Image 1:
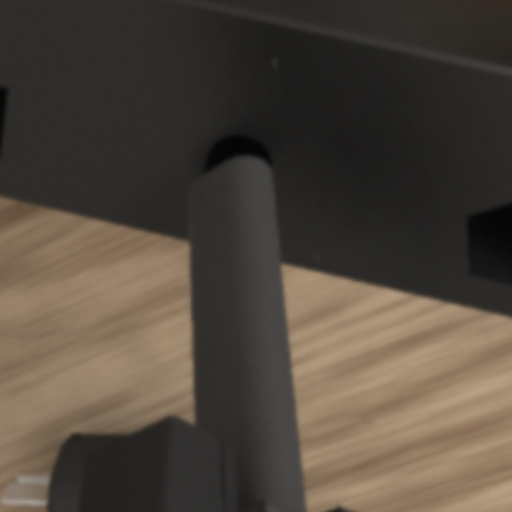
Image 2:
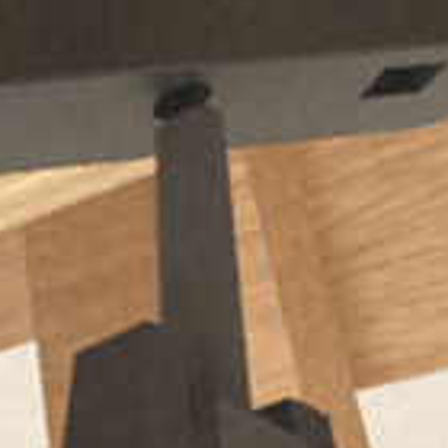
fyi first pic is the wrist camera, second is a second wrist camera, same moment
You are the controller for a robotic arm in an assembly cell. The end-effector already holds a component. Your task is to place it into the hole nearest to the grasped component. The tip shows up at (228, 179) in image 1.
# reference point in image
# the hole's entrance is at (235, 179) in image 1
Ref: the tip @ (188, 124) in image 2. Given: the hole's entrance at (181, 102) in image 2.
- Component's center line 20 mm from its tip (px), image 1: (237, 303)
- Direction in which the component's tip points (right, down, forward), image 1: [-0.01, -0.68, 0.73]
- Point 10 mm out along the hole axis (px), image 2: (194, 160)
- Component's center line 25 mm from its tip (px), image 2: (196, 259)
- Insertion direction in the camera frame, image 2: [-0.18, -0.86, 0.48]
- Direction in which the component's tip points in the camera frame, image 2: [-0.01, -0.68, 0.73]
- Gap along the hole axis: 3.2 mm
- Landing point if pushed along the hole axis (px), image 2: (184, 106)
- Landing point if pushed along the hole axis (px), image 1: (231, 166)
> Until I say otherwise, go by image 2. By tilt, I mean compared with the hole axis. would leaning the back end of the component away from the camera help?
yes
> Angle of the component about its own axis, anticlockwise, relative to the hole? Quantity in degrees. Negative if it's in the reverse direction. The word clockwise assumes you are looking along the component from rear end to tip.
-39.1
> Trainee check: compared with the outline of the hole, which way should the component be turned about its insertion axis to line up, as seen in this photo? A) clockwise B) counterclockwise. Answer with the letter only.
B
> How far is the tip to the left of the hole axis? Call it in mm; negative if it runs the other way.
-0.3
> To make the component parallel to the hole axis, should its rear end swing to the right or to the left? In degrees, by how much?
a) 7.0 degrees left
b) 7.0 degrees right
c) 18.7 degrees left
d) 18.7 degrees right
b
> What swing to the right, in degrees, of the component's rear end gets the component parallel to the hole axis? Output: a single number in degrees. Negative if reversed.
7.0
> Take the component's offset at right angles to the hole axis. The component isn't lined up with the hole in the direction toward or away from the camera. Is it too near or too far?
Too far
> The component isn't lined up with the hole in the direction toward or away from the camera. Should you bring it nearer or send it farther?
Nearer
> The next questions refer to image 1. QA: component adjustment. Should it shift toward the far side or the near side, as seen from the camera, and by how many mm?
Far side, 1.8 mm
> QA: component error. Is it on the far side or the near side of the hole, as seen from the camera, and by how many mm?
Near side, 1.8 mm
